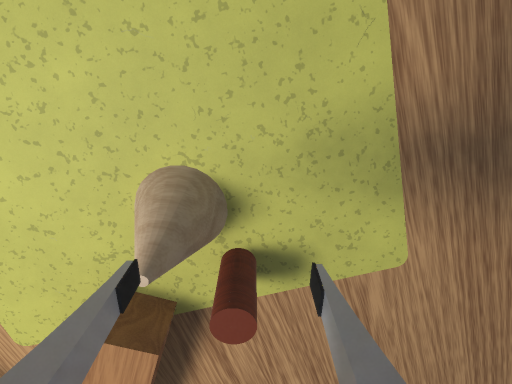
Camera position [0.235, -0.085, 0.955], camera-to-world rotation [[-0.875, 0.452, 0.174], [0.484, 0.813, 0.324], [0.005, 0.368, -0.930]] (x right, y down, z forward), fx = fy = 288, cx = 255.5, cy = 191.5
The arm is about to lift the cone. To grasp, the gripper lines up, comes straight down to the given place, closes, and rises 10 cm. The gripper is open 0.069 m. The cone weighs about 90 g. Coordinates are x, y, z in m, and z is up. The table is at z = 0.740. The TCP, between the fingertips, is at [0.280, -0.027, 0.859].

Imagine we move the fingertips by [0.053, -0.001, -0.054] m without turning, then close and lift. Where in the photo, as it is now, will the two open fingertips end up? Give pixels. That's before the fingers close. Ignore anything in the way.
[100, 250] and [214, 252]

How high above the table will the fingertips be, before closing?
0.066 m

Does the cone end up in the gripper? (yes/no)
yes
